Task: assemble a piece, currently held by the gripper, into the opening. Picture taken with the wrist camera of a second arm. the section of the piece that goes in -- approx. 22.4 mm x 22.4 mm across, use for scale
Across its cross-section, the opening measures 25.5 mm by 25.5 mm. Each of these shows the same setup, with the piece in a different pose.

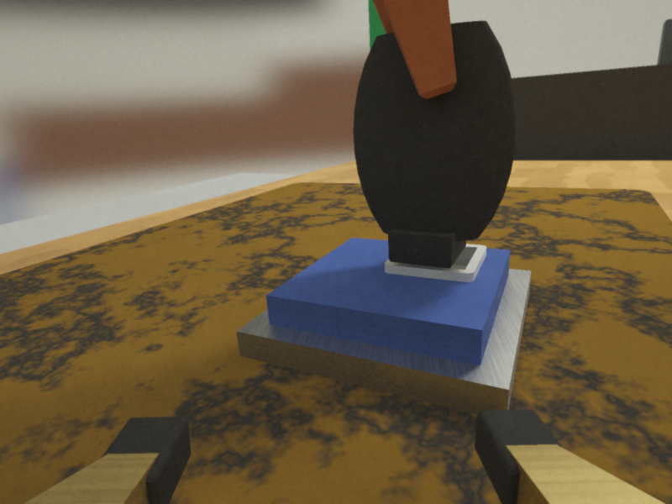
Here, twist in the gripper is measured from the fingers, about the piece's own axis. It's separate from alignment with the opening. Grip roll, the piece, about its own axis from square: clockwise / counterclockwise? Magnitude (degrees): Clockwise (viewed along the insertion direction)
Clockwise, 21.9°

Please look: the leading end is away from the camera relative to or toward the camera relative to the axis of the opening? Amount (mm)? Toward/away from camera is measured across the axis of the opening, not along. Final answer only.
Toward, 4.5 mm

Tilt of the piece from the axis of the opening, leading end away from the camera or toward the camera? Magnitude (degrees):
Away, 0.9°
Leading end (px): (428, 255)
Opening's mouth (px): (437, 254)
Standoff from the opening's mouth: 1.3 mm

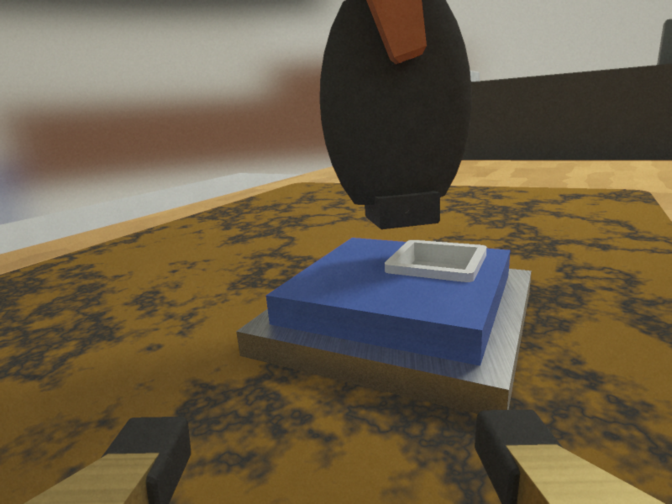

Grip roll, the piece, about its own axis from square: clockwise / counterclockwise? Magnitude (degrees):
Counterclockwise, 7.3°

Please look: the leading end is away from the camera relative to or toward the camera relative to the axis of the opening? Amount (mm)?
Away, 2.9 mm

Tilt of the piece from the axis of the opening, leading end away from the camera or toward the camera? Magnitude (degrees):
Toward, 1.7°
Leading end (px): (400, 220)
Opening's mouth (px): (437, 254)
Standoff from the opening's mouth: 12.7 mm

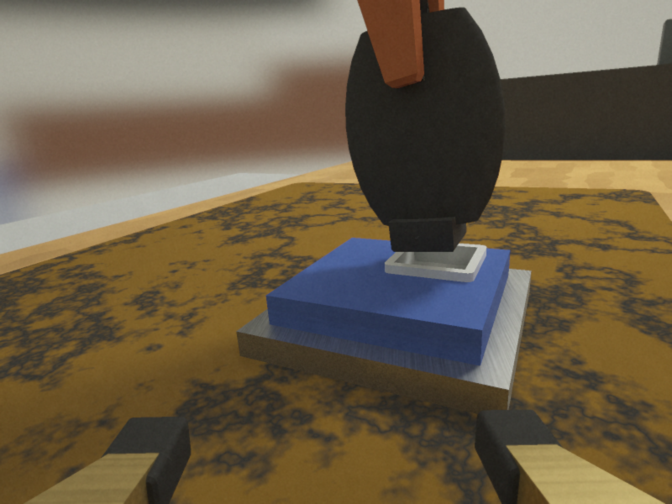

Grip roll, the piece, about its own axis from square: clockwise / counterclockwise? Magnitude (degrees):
0.0°

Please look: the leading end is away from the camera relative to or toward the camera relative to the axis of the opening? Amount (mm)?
Toward, 2.1 mm

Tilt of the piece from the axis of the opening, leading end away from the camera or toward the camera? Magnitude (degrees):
Toward, 1.3°
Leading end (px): (430, 243)
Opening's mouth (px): (437, 254)
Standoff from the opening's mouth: 5.2 mm

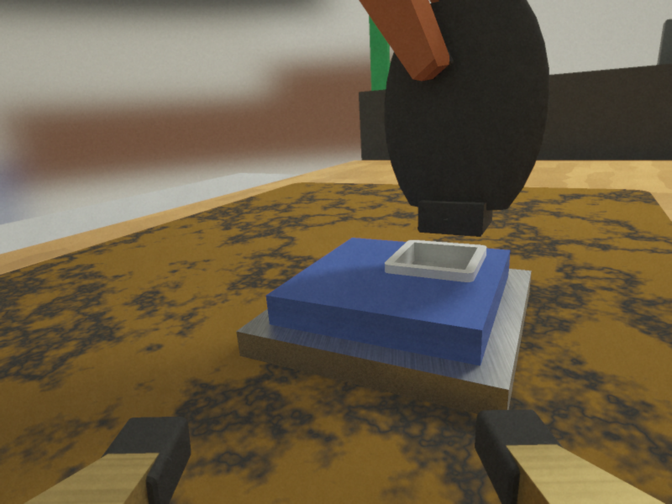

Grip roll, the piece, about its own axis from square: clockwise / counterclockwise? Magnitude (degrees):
Counterclockwise, 23.1°

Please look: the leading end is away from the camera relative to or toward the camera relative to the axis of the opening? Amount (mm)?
Away, 2.1 mm

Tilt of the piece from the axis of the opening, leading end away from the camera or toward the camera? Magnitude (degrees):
Toward, 2.5°
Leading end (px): (455, 228)
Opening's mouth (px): (437, 254)
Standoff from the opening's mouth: 9.8 mm

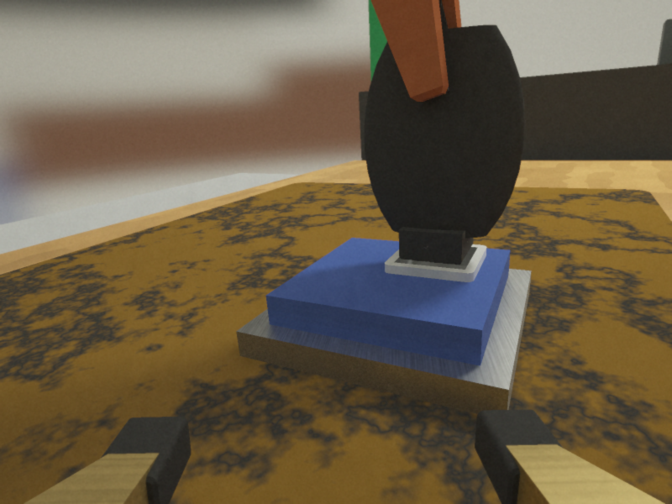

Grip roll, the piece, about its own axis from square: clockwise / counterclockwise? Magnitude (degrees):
0.0°

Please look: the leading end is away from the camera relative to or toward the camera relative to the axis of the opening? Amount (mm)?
0.0 mm

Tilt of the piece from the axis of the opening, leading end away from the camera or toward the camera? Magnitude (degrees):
0.0°
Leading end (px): (437, 252)
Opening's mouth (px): (437, 254)
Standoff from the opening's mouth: 0.8 mm

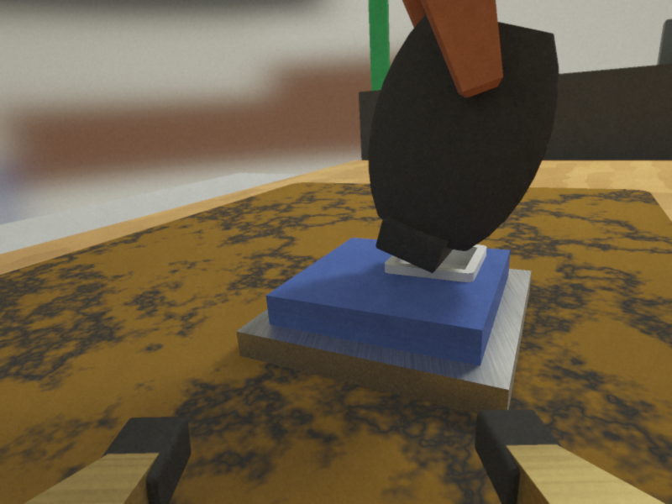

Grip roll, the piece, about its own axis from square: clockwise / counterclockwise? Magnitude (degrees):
Clockwise, 22.2°

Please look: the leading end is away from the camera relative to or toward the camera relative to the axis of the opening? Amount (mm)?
Toward, 6.7 mm

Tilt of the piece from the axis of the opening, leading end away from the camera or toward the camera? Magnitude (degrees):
Away, 9.6°
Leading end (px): (415, 249)
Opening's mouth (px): (437, 254)
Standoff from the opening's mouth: 4.1 mm
